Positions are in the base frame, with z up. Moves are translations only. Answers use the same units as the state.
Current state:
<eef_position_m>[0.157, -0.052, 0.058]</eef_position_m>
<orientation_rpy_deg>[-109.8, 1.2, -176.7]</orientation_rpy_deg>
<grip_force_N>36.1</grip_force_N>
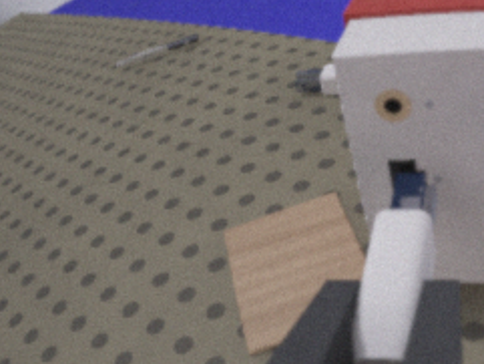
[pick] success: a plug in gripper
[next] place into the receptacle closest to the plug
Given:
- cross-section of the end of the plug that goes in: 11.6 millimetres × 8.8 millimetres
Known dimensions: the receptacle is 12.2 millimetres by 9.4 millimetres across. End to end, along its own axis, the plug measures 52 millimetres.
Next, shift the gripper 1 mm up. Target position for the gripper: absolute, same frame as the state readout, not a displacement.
[0.157, -0.052, 0.059]
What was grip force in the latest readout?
36.1 N
